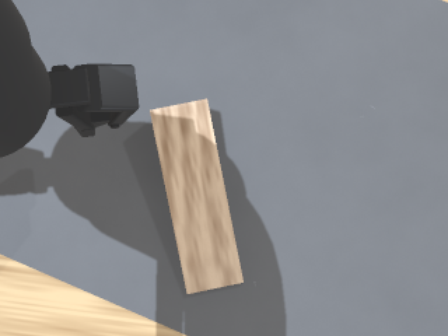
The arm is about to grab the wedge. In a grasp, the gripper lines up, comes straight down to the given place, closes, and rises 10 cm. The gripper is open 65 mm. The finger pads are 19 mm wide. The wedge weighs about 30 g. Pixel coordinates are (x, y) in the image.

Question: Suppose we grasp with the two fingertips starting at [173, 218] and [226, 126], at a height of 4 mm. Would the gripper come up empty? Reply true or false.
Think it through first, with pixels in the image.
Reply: Way in: a finger hits the wedge at [171, 217].
Answer: true
